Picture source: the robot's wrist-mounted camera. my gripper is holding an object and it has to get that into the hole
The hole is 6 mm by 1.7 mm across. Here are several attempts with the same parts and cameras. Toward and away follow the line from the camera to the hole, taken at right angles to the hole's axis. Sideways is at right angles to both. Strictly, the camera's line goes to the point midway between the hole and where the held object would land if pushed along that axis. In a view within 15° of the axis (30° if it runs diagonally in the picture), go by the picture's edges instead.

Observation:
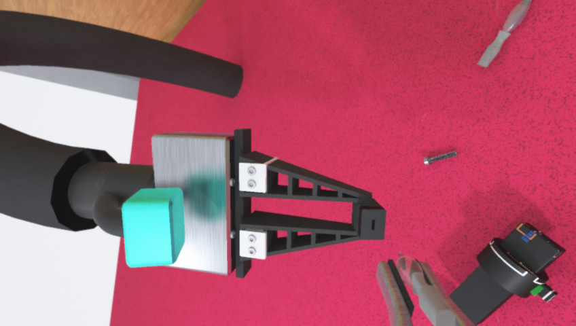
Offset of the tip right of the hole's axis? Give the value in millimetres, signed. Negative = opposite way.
1.2
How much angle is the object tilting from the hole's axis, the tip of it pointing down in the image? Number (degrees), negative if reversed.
8
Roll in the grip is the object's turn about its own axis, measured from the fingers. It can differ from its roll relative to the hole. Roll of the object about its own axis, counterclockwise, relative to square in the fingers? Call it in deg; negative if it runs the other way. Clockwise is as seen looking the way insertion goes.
4
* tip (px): (399, 257)
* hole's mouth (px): (373, 224)
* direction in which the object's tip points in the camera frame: [0.12, -0.03, 0.99]

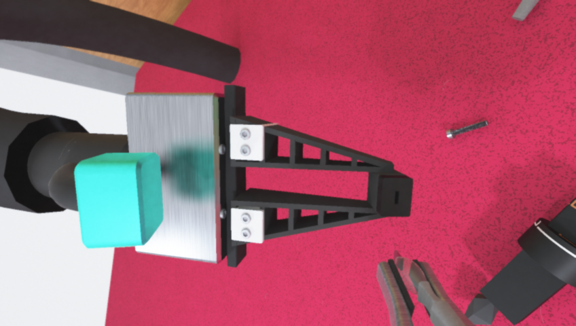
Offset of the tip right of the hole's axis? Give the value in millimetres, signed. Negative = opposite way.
-1.3
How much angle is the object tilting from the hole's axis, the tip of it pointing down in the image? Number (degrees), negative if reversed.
0
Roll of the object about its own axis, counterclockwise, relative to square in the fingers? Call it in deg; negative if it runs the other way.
0
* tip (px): (394, 255)
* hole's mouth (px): (396, 197)
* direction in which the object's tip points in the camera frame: [-0.02, -0.17, 0.99]

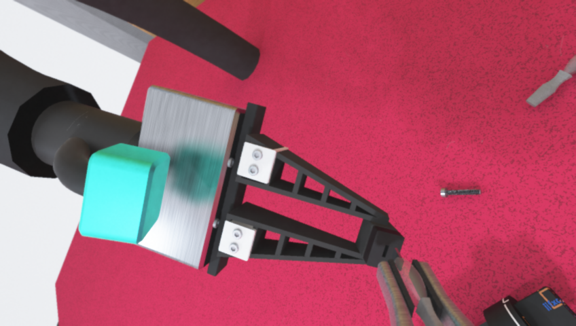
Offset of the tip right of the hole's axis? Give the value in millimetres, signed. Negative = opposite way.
2.8
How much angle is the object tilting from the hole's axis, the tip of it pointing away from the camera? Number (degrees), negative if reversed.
-14
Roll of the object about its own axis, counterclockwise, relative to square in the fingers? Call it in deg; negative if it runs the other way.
-4
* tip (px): (394, 252)
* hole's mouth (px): (385, 251)
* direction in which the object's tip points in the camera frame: [-0.06, -0.43, 0.90]

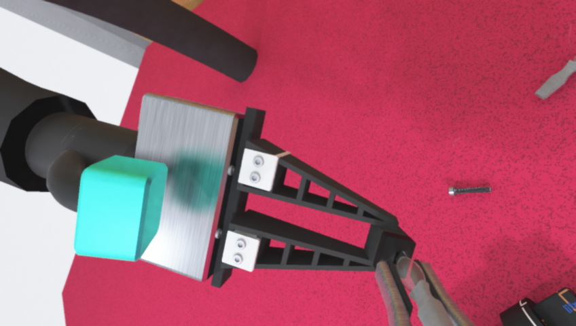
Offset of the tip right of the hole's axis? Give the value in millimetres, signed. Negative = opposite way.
1.7
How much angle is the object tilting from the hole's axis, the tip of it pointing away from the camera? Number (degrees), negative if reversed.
6
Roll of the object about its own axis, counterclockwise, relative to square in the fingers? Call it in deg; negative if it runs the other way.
-31
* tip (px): (399, 255)
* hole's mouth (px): (396, 257)
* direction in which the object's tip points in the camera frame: [0.11, -0.15, 0.98]

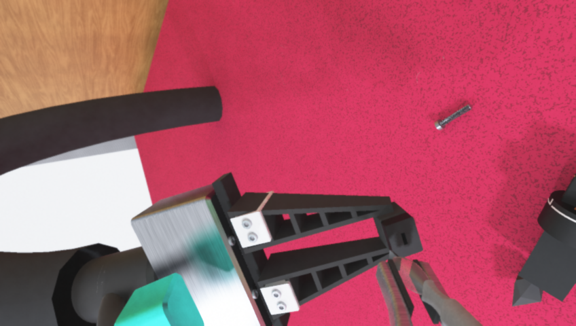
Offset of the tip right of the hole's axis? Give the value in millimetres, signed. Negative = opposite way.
-9.6
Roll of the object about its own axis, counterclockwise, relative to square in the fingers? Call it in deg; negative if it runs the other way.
-3
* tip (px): (390, 255)
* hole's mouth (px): (404, 238)
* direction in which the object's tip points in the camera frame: [-0.16, -0.16, 0.98]

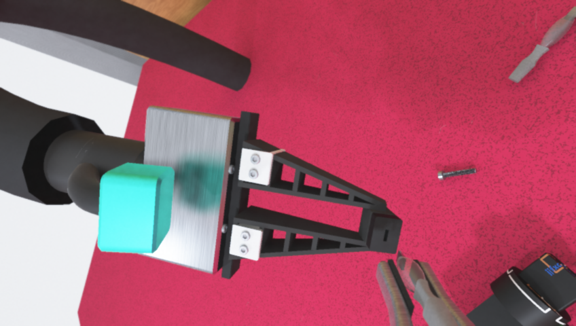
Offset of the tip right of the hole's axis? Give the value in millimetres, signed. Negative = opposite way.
0.3
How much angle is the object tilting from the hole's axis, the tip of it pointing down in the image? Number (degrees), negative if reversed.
1
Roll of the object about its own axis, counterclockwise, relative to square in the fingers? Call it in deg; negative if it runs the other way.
-9
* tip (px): (398, 255)
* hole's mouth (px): (386, 235)
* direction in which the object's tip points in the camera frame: [0.07, -0.14, 0.99]

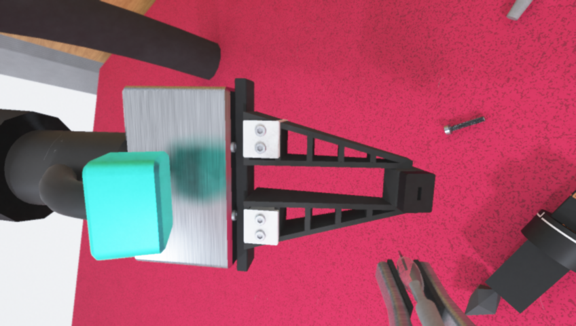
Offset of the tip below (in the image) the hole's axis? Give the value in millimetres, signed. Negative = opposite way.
26.7
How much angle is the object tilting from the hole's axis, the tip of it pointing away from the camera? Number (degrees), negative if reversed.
13
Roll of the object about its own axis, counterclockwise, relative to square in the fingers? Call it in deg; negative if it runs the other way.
23
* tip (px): (400, 255)
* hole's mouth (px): (419, 193)
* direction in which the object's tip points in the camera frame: [0.14, -0.16, 0.98]
